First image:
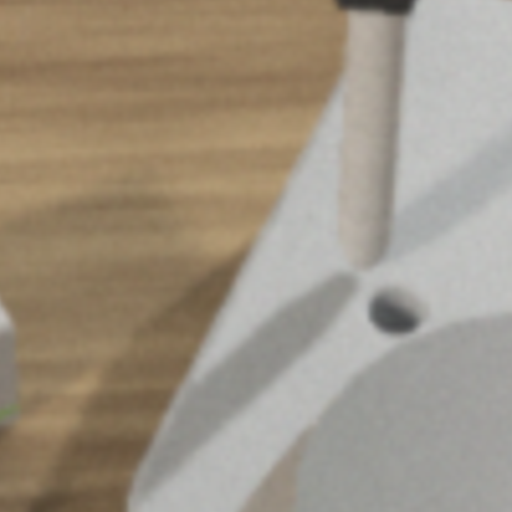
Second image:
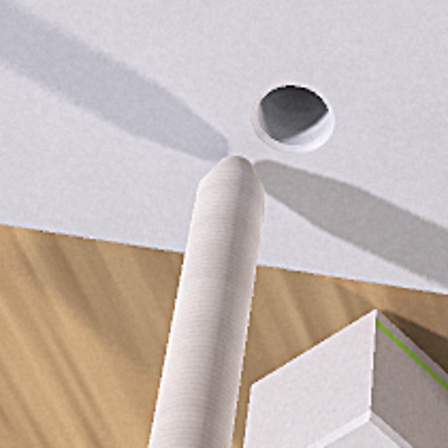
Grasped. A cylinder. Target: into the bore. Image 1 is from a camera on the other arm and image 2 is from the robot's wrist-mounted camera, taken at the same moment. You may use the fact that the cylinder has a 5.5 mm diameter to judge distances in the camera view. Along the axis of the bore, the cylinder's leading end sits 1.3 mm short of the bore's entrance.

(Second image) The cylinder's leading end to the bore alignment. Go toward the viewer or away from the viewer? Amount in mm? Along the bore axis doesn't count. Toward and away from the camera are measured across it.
4.9 mm toward
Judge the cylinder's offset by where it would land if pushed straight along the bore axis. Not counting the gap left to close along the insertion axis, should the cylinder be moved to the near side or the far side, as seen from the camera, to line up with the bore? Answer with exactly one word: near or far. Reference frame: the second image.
near
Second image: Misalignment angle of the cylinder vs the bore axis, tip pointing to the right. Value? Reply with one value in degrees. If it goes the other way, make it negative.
0
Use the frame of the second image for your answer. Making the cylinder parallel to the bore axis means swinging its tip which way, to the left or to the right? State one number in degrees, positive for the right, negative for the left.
0
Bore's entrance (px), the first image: [396, 309]
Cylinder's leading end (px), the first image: [363, 258]
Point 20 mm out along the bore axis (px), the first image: [407, 174]
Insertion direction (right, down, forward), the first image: [-0.04, 0.69, 0.73]
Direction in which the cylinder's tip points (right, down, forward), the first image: [-0.04, 0.69, 0.72]
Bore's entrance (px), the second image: [292, 119]
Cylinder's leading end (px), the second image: [235, 170]
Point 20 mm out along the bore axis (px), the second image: [272, 279]
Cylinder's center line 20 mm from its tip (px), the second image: [208, 335]
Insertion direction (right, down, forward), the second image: [0.03, -0.67, 0.74]
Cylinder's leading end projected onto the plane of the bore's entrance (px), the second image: [237, 161]
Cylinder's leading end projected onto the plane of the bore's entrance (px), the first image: [362, 267]
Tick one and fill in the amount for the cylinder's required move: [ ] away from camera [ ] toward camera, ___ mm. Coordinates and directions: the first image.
Toward camera, 5.1 mm
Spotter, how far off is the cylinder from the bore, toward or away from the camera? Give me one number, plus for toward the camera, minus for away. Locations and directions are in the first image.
-5.1 mm
